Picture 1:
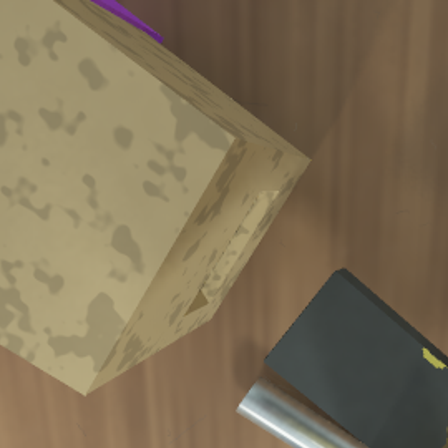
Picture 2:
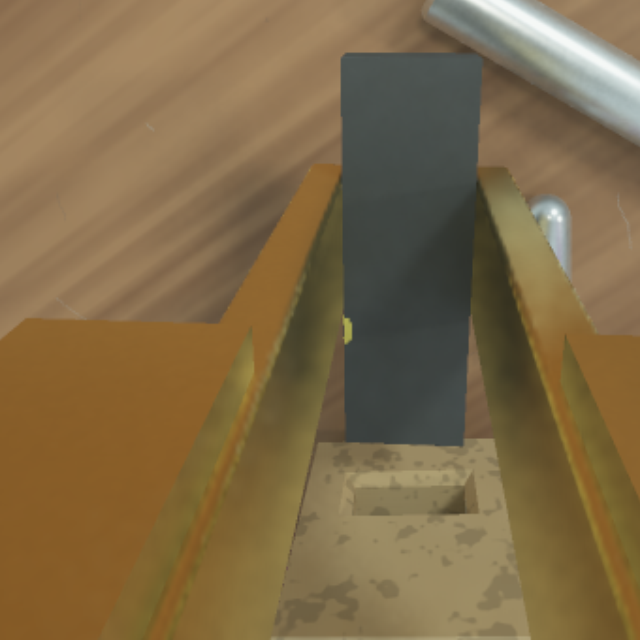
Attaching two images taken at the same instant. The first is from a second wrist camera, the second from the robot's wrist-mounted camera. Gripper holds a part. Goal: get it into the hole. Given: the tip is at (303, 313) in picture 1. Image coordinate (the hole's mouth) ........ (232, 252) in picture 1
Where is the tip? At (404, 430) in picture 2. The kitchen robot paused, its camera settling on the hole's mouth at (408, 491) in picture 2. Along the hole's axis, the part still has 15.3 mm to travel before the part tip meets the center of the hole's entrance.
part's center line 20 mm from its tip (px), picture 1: (397, 392)
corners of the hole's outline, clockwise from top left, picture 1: (257, 201), (270, 200), (210, 296), (193, 305)
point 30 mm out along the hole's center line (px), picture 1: (380, 356)
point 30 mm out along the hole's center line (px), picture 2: (399, 335)
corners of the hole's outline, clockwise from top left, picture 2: (354, 478), (463, 476), (467, 506), (350, 508)
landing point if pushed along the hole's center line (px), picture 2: (409, 511)
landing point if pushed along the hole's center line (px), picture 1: (221, 256)

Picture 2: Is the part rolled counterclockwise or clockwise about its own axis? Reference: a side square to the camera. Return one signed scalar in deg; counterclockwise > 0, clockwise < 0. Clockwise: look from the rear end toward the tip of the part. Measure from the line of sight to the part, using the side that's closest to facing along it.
0

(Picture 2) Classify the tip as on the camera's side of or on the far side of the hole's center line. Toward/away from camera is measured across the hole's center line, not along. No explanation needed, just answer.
camera's side

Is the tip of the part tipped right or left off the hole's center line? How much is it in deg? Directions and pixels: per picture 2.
4 deg left

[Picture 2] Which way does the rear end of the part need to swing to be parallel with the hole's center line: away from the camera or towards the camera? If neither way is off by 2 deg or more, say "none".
away

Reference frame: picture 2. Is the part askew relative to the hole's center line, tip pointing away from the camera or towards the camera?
away

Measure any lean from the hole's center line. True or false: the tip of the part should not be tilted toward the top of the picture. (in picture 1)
True

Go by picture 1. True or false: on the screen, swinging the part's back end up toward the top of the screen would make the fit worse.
False

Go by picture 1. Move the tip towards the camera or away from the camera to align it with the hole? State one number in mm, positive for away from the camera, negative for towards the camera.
4.9
